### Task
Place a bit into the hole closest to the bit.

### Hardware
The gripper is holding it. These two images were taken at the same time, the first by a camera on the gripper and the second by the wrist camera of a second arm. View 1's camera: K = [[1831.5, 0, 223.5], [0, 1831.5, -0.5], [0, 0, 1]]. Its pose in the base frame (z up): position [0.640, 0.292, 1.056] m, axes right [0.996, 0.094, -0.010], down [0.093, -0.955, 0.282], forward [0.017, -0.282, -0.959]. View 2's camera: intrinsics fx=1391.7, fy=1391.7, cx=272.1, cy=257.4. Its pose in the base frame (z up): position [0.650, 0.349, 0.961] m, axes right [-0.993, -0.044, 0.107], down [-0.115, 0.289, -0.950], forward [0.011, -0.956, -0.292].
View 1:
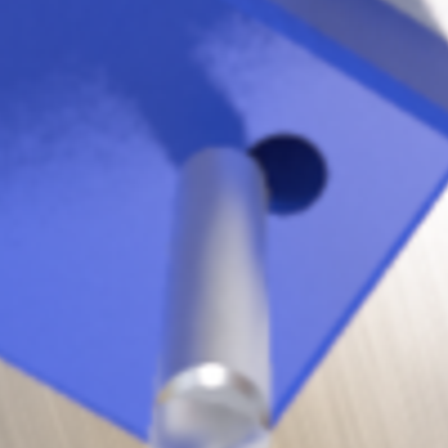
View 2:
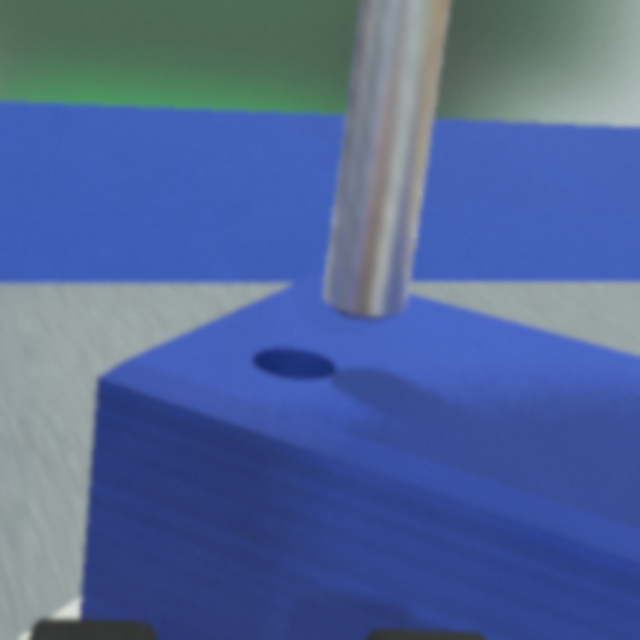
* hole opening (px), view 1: [283, 174]
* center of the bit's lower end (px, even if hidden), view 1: [220, 186]
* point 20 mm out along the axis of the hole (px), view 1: [289, 280]
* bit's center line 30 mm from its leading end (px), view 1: [213, 370]
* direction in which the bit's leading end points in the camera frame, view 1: [0.01, -0.28, 0.96]
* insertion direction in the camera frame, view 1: [0.01, -0.28, 0.96]
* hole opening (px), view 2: [294, 363]
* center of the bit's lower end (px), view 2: [363, 309]
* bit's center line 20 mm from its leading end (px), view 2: [395, 74]
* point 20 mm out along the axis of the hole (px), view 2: [321, 136]
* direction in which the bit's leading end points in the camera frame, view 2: [-0.11, 0.95, 0.29]
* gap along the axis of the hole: 5.9 mm
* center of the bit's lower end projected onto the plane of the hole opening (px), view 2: [354, 374]
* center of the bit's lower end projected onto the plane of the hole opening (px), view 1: [221, 158]

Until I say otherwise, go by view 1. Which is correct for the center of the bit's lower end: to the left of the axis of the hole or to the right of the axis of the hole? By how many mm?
left, 5.0 mm

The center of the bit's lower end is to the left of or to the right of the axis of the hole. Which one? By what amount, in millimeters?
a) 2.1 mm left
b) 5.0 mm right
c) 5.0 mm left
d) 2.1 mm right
c

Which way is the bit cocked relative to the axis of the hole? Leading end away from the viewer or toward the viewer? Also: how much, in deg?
0°

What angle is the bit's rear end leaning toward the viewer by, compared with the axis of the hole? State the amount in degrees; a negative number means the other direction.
0

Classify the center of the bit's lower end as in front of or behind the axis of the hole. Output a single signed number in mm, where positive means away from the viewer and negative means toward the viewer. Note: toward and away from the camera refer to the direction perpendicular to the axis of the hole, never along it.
-1.5

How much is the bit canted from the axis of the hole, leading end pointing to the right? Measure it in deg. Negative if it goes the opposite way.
0
